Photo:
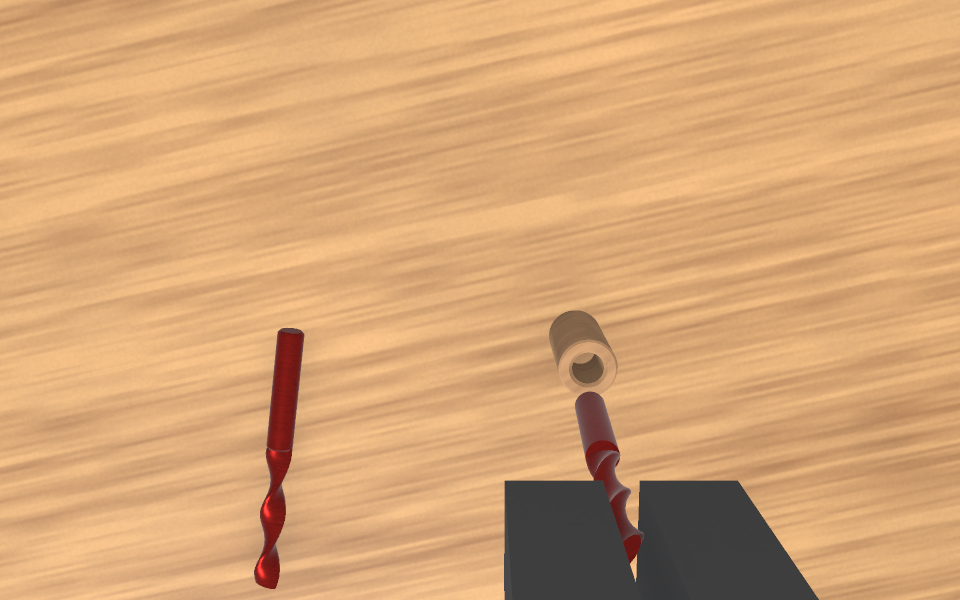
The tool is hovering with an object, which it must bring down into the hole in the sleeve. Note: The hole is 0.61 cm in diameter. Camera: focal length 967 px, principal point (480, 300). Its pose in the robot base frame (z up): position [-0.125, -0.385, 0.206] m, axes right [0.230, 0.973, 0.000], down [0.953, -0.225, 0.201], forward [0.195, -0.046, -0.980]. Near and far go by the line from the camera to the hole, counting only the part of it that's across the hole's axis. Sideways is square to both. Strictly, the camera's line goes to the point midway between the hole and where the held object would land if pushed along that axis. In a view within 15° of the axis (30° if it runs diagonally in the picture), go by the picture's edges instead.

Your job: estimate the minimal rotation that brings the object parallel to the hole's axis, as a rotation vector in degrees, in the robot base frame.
[-2, -1, 0]
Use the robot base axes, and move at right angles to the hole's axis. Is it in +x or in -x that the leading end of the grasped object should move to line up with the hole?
-x
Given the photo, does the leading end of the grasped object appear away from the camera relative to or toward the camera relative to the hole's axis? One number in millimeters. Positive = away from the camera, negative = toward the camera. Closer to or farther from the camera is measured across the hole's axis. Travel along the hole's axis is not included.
6.8
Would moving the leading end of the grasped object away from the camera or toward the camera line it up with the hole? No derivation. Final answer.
Toward
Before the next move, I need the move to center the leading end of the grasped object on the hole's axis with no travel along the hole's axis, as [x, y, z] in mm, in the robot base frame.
[-7.0, 1.3, 0.0]
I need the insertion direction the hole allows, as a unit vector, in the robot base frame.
[0.00, 0.00, -1.00]
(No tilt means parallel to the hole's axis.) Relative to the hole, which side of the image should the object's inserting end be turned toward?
Left
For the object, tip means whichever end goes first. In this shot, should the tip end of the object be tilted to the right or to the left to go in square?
It should be tilted to the left.
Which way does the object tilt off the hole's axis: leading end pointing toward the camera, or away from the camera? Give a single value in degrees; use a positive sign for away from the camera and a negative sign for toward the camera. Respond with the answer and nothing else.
0
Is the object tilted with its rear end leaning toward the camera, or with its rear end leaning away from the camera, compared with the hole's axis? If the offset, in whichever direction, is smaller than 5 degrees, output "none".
none
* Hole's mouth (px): (588, 368)
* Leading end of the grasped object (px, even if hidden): (589, 404)
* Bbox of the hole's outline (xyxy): [572, 353, 604, 384]
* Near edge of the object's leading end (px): (585, 394)
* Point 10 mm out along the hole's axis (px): (594, 383)
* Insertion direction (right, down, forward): [0.00, -0.20, 0.98]
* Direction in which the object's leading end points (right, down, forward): [0.03, -0.22, 0.98]
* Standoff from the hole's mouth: 0.2 mm
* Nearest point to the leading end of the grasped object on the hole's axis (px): (588, 369)
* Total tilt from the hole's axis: 2 degrees
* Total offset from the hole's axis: 7.1 mm
